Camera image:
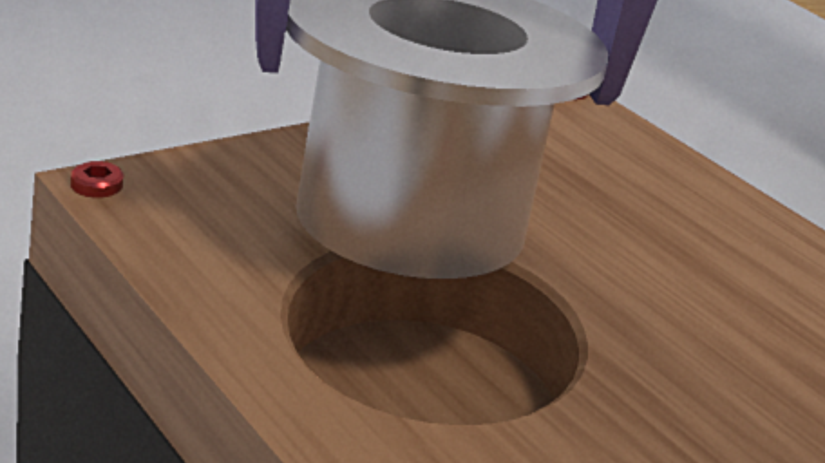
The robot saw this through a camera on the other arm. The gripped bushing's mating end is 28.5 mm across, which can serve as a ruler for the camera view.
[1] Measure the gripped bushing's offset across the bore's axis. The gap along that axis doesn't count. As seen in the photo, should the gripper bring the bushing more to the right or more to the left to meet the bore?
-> It should bring it more to the right.
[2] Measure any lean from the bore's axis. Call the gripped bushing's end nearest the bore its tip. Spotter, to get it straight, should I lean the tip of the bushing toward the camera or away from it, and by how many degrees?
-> Away from the camera, 3°
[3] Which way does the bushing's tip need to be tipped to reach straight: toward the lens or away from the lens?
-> Away from the lens, by 3°.
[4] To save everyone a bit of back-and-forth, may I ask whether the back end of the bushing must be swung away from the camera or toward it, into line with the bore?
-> Toward
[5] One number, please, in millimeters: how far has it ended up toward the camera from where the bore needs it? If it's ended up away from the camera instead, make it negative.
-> -15.6 mm
